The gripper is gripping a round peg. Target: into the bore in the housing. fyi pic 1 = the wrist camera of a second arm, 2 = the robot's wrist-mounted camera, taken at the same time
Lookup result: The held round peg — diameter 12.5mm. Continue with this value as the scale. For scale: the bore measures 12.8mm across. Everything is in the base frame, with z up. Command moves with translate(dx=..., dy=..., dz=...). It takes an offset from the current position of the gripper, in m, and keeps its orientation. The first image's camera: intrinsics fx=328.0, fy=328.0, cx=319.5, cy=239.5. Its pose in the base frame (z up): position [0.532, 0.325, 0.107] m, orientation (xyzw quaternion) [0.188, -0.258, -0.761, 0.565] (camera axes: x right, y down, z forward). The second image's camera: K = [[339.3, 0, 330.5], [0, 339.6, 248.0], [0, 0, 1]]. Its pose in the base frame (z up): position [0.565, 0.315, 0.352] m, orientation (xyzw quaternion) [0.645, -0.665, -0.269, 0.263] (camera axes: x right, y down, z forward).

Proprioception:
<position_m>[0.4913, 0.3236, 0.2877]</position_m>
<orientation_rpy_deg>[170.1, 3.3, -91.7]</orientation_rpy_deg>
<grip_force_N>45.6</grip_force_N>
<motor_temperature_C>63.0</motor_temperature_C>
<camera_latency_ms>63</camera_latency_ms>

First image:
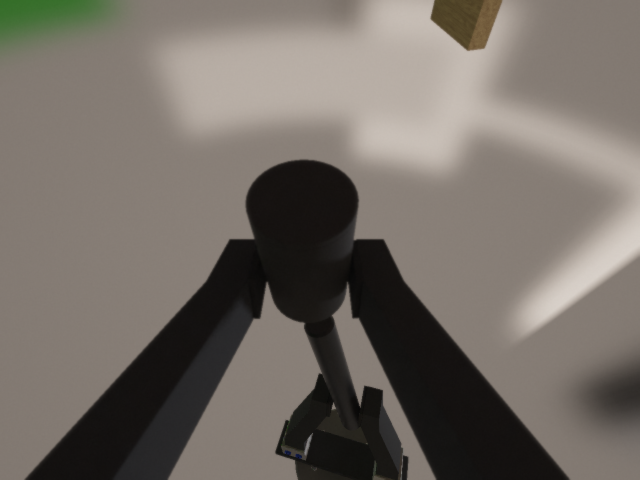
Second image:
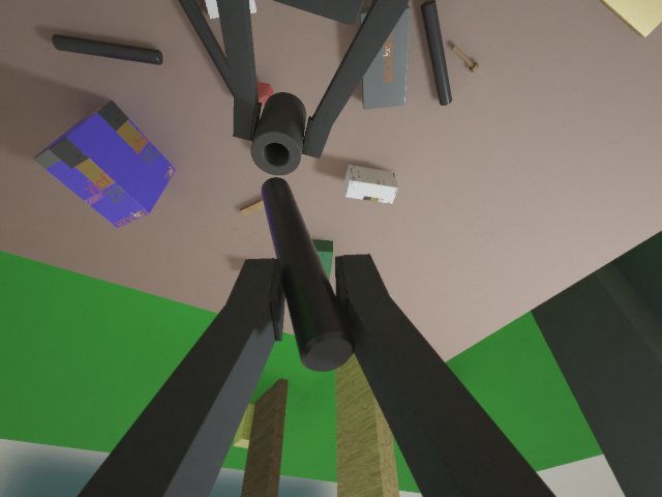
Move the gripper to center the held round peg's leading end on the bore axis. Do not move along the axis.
translate(dx=-0.0005, dy=0.0033, dz=-0.0001)

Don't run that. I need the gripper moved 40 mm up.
translate(dx=0.0000, dy=0.0000, dz=0.0400)
